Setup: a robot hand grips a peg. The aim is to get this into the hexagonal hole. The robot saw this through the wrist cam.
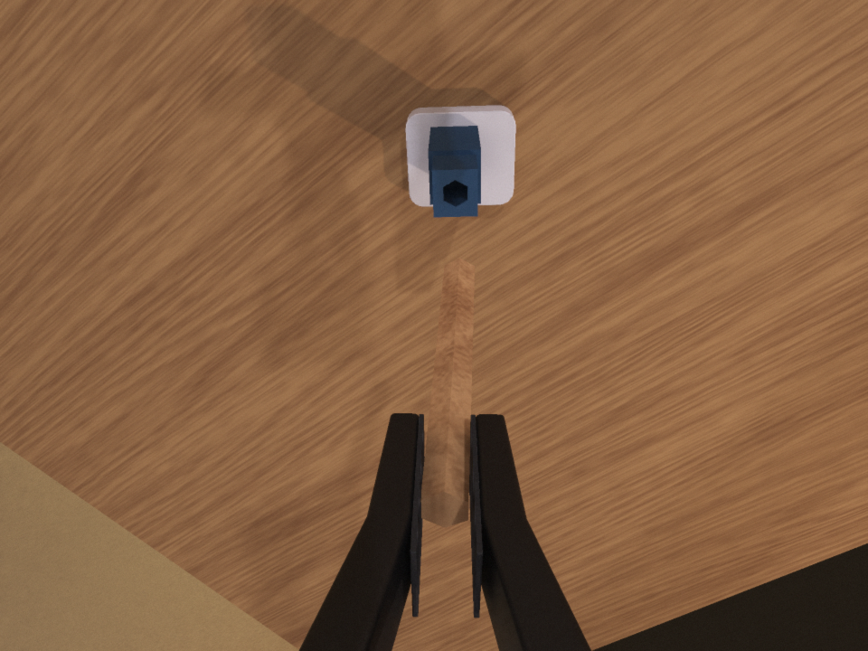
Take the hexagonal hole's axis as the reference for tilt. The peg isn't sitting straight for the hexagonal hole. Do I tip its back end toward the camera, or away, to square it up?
Toward

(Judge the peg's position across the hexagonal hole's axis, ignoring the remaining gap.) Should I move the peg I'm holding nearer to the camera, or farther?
I should move it nearer.

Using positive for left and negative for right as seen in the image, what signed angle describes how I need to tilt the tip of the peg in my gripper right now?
3°

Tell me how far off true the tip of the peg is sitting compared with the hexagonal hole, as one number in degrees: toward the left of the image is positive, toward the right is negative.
-3°

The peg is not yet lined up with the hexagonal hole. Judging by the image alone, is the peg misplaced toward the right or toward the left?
Toward the right
